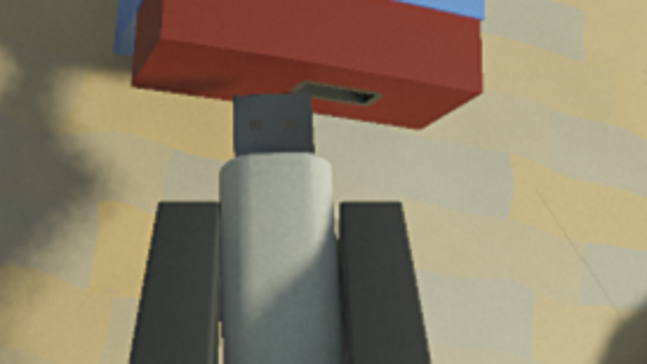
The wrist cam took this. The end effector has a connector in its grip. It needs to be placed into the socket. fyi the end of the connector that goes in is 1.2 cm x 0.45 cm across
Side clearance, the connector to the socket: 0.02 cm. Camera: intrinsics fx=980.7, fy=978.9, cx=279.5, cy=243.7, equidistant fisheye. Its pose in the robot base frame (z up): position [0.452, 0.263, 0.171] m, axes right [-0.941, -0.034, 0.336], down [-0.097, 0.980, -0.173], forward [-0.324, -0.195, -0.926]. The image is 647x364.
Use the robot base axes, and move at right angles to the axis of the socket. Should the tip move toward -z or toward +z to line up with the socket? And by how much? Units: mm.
6 mm -z

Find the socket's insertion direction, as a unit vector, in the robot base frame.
[0.00, -1.00, 0.00]

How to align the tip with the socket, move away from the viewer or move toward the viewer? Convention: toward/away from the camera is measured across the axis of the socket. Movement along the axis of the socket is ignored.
away

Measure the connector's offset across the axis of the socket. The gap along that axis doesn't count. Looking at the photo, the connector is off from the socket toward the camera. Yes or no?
Yes

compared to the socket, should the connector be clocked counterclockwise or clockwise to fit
clockwise

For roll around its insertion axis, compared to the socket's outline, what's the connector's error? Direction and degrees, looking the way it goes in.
Counterclockwise 20°

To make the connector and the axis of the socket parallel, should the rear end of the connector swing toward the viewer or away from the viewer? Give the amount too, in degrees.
14 degrees away

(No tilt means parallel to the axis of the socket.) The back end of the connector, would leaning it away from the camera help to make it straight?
Yes

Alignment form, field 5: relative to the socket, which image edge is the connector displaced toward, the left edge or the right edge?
Left edge

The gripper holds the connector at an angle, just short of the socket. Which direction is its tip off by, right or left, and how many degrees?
Left, 4 degrees

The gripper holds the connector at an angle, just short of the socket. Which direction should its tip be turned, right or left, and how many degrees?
Right, 4 degrees

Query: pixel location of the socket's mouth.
(336, 93)

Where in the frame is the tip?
(271, 100)

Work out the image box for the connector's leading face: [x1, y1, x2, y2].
[232, 91, 311, 110]

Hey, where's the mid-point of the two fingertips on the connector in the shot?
(279, 229)

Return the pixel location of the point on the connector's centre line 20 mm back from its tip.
(277, 216)

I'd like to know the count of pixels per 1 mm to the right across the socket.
6.1

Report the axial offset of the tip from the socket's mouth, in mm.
5

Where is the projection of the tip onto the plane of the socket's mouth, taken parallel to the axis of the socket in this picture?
(273, 70)

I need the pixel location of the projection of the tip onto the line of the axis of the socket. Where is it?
(335, 122)
